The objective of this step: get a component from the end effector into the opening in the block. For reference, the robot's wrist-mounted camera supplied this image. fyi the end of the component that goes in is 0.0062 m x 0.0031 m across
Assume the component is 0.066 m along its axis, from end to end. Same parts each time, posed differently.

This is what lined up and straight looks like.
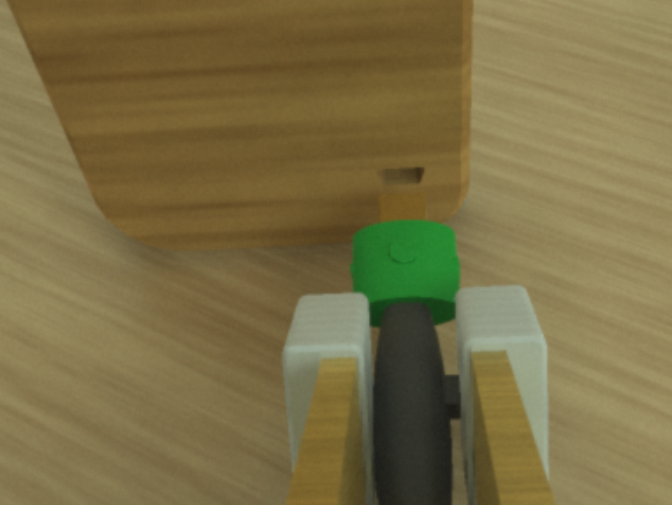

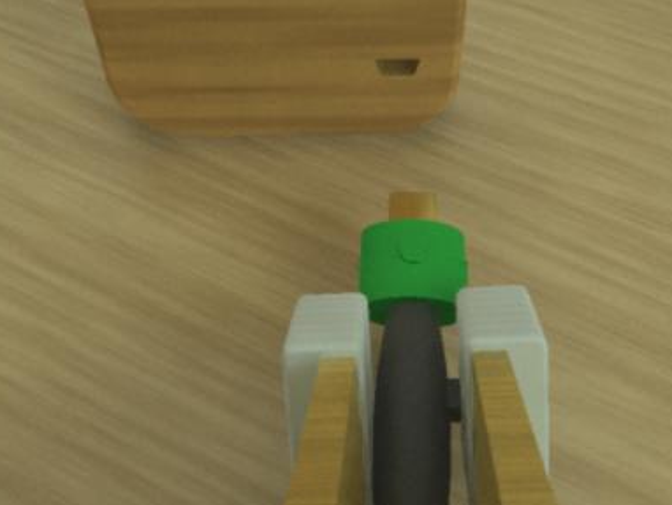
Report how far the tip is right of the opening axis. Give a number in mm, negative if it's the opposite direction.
+1
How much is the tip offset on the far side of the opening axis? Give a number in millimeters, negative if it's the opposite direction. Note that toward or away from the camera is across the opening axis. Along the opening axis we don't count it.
+2
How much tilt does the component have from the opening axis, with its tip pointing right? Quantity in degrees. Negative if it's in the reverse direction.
+2
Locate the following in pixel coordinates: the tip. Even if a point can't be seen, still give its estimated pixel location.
(412, 199)
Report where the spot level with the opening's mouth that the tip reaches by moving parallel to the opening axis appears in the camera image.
(406, 74)

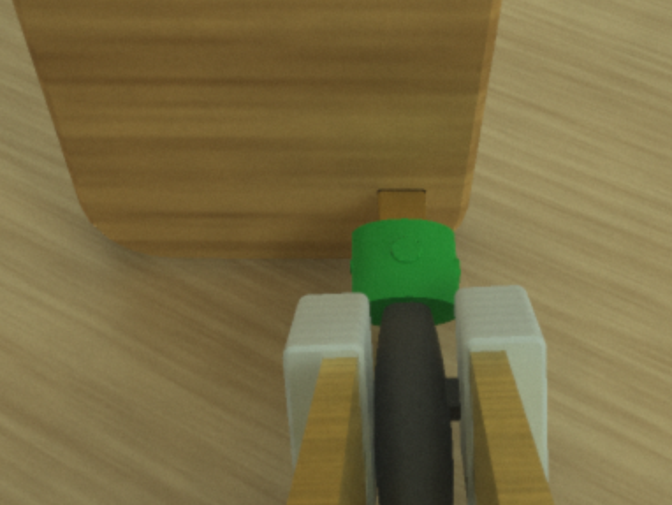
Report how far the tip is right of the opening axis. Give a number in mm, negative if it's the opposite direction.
0
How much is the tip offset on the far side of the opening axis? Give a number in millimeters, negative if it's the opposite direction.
0
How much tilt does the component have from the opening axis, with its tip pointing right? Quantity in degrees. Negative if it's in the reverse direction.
0
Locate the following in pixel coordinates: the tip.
(401, 198)
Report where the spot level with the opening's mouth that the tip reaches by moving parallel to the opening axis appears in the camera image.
(401, 197)

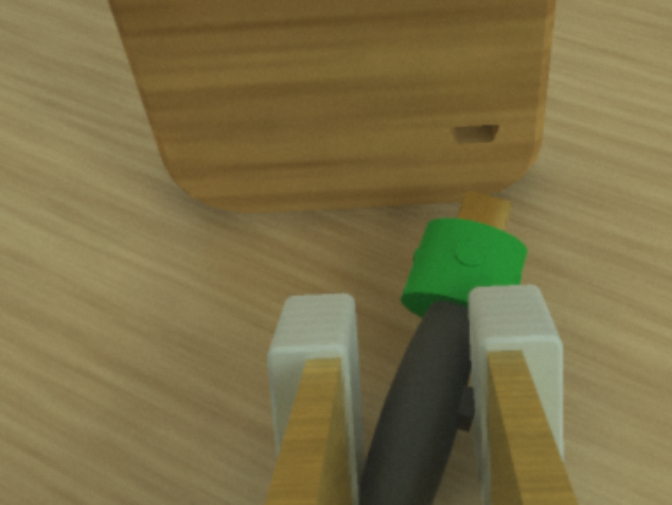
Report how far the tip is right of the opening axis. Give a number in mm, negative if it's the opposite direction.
+1
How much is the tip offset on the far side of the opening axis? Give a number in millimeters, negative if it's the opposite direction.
+3
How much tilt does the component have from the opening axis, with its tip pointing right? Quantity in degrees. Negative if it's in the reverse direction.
+18
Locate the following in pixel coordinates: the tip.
(487, 202)
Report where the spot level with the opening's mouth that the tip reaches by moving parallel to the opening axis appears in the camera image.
(482, 151)

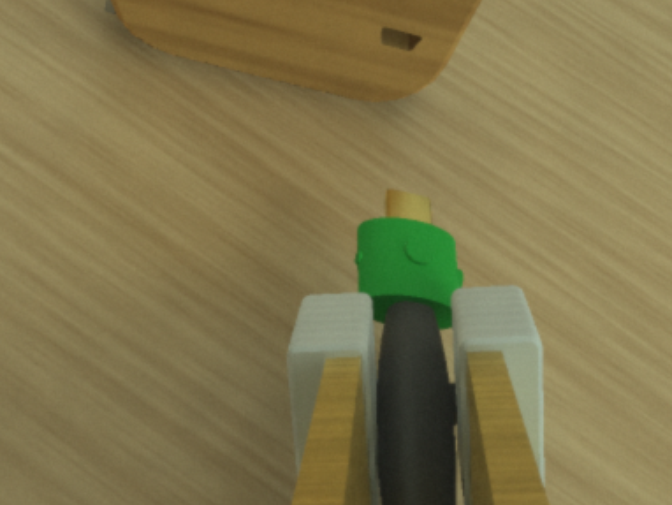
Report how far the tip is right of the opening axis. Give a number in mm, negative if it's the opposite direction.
0
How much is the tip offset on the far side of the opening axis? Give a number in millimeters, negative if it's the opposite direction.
0
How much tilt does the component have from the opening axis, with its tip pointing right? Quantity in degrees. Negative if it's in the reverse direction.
0
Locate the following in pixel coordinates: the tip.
(405, 199)
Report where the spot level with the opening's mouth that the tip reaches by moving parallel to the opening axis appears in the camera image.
(398, 39)

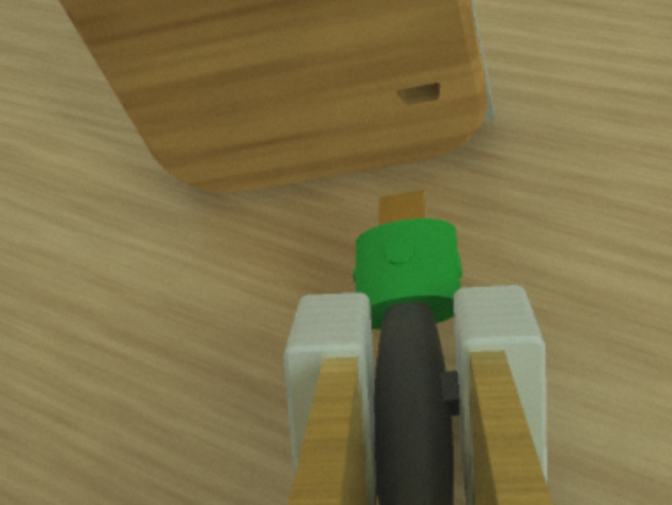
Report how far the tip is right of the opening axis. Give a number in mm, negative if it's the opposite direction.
-3
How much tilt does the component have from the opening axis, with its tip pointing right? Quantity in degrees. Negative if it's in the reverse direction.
0
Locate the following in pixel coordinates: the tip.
(403, 200)
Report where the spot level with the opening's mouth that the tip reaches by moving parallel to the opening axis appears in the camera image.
(399, 94)

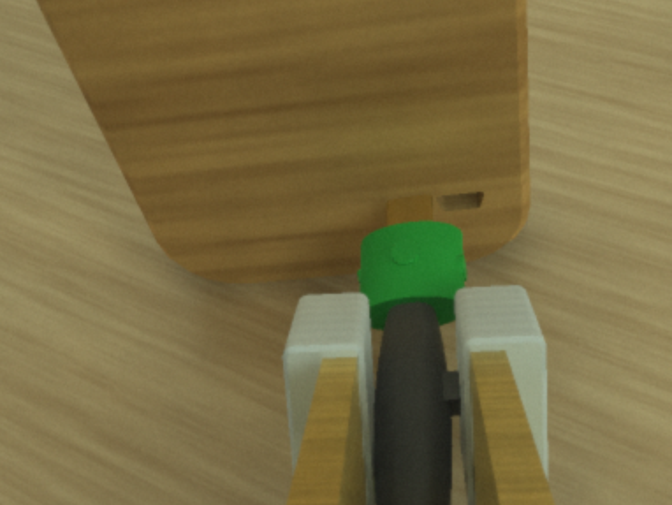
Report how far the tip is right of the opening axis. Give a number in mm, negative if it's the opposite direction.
-7
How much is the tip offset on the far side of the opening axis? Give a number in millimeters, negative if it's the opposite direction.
-1
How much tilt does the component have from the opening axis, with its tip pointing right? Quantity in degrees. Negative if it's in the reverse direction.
+2
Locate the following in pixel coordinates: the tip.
(411, 204)
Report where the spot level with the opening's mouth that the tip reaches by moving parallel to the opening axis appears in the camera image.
(410, 201)

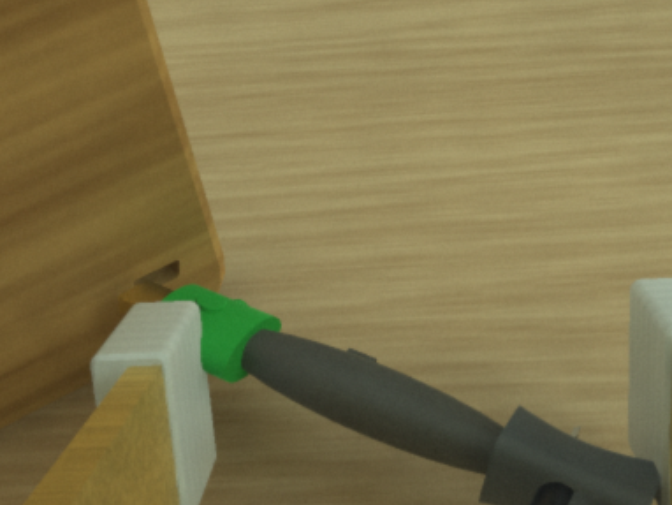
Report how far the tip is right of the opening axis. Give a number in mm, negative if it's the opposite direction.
-4
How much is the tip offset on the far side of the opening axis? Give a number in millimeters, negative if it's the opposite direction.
-1
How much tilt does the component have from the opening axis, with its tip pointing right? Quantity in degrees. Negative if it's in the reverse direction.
-32
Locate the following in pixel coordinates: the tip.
(132, 297)
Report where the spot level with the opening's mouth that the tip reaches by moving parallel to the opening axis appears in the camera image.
(126, 287)
